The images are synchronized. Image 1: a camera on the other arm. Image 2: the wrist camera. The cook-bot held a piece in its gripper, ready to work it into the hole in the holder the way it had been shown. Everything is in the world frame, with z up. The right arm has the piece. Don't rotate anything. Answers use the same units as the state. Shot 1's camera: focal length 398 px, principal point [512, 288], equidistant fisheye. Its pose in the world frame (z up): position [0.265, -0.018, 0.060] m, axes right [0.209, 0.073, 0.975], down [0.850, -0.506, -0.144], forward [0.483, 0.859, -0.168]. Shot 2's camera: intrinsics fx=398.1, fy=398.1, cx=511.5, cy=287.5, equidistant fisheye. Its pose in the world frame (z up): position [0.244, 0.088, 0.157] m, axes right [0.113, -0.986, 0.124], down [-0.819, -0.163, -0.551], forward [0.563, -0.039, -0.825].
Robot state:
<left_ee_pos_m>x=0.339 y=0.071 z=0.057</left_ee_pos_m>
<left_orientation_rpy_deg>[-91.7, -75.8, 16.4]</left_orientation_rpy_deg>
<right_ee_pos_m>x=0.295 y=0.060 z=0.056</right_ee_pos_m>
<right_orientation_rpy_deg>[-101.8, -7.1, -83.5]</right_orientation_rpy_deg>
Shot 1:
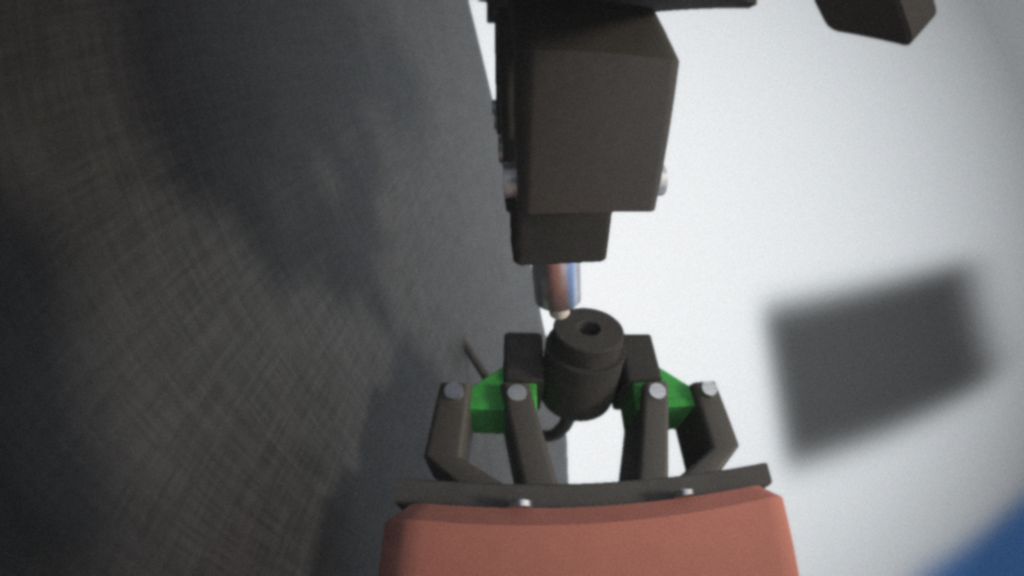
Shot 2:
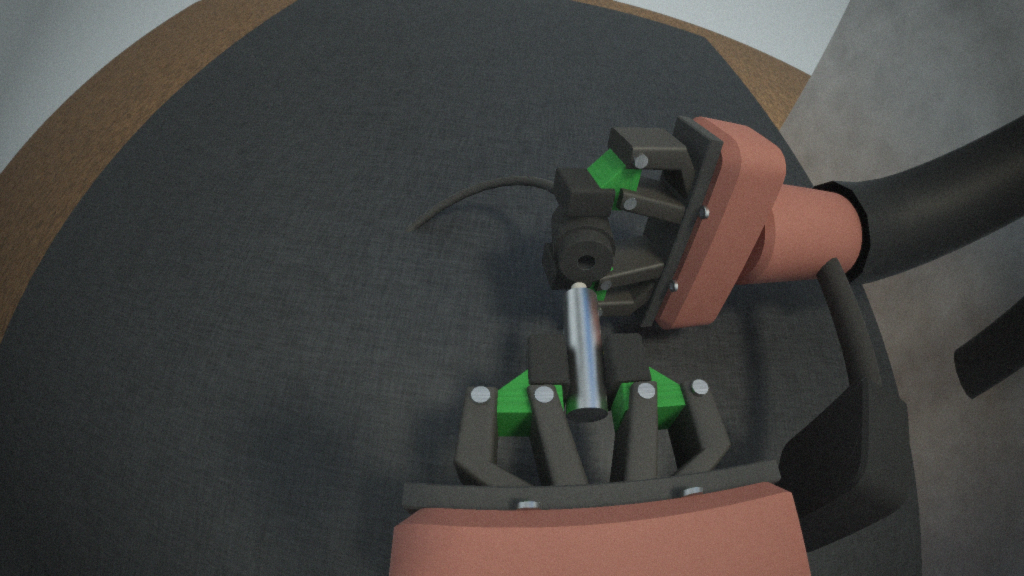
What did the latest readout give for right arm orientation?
[-101.8, -7.1, -83.5]

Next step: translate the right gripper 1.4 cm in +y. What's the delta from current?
x=0.000 y=0.014 z=0.000

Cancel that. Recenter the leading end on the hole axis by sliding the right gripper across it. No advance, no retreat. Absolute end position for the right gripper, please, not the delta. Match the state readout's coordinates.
x=0.297 y=0.059 z=0.064
